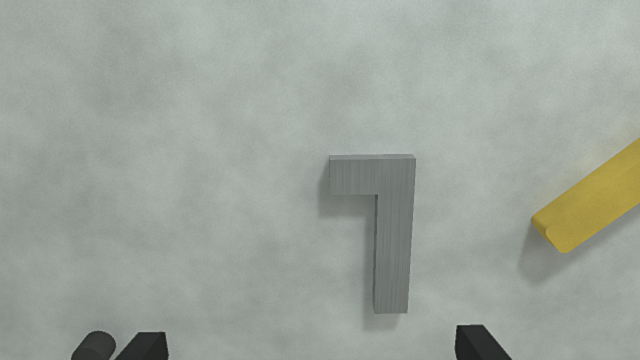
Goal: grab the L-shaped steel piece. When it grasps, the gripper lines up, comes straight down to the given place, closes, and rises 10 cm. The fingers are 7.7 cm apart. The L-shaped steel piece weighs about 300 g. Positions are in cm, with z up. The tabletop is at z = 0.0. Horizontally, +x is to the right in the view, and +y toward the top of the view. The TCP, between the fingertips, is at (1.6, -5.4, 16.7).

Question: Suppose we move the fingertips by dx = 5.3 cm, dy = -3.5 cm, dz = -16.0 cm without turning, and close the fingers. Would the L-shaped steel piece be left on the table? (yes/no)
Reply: no
